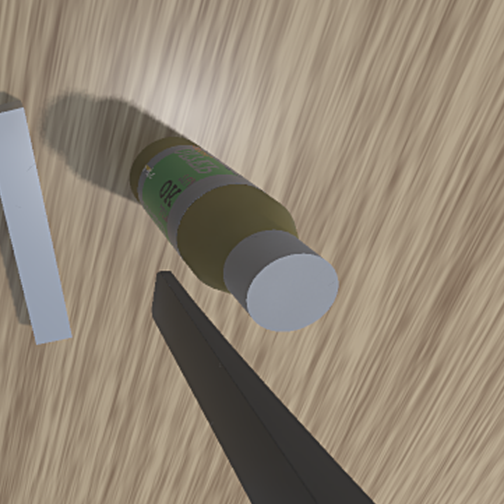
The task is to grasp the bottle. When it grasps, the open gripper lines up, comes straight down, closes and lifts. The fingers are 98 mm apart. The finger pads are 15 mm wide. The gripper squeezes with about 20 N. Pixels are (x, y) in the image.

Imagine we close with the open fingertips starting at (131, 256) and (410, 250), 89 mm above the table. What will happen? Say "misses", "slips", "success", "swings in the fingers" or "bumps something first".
success
